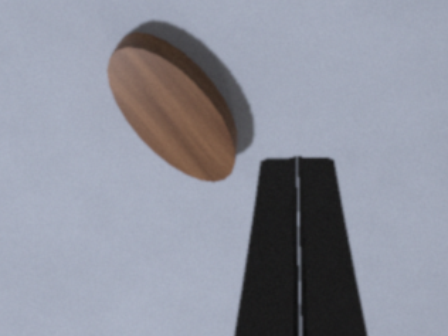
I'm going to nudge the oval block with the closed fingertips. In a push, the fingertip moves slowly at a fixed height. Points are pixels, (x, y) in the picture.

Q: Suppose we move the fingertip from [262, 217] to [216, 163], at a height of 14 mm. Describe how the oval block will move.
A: It slides along with almost no turn.
